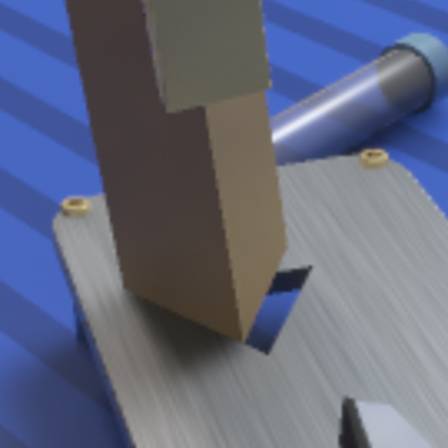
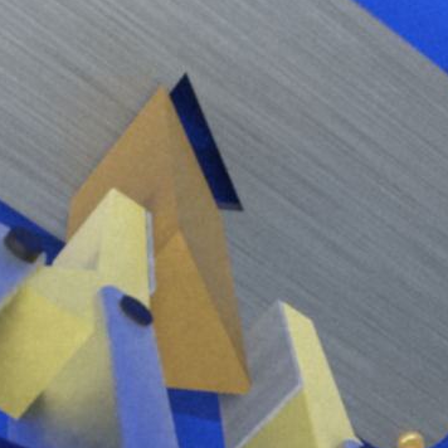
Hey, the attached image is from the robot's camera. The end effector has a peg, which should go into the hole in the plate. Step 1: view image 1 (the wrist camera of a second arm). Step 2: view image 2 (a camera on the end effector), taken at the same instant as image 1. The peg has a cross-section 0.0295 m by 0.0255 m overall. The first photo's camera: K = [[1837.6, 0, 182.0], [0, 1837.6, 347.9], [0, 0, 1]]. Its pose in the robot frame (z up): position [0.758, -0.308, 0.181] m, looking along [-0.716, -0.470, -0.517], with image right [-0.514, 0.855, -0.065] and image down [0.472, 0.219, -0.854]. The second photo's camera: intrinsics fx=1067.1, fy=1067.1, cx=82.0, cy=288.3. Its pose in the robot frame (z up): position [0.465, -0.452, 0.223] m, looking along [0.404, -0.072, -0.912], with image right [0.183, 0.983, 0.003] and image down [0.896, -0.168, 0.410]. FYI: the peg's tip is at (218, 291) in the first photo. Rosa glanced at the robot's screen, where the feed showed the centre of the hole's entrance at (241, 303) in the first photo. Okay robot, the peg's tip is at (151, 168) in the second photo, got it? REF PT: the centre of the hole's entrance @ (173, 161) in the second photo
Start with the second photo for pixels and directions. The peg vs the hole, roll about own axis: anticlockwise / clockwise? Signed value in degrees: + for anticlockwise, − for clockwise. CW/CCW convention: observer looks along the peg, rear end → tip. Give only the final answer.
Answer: 0

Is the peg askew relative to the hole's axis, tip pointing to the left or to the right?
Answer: right

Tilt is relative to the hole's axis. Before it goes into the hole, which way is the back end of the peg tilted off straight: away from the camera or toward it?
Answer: The back end is tilted 5° away from the camera.

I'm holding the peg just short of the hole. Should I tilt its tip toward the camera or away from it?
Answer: Away from the camera.

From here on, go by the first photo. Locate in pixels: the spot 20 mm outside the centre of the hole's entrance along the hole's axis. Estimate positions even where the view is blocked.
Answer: (235, 197)

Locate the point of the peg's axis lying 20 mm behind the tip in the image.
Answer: (200, 188)

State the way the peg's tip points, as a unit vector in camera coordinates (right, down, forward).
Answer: [0.15, 0.82, 0.55]

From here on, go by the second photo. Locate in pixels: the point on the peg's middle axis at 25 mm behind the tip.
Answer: (155, 226)

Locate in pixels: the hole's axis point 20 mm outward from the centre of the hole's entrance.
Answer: (182, 196)

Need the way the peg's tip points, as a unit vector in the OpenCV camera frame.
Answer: [0.03, -0.50, 0.87]

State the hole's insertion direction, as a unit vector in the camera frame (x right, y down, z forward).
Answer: [0.00, -0.41, 0.91]

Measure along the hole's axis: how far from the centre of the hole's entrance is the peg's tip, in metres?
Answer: 0.0014 m

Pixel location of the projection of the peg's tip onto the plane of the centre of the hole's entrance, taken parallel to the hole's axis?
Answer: (150, 166)

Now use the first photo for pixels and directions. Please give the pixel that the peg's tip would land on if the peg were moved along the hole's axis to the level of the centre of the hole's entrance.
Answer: (218, 298)

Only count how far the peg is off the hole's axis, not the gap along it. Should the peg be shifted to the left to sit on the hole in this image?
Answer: No

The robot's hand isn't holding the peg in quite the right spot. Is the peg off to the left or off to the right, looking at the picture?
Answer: It's off to the left.

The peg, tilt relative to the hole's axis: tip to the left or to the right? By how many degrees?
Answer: 5° right

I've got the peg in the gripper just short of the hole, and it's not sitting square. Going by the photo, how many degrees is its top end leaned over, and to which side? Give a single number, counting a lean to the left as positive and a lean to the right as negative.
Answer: 5°
